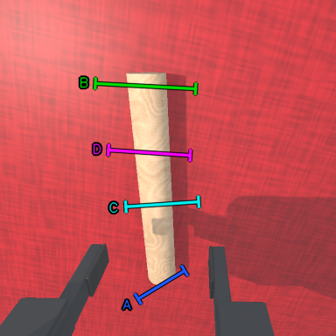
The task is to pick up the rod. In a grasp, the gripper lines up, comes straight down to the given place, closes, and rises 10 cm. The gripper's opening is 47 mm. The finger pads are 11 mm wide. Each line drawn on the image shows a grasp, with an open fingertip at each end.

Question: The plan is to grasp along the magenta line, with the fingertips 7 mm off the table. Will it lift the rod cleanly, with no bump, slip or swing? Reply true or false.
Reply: true
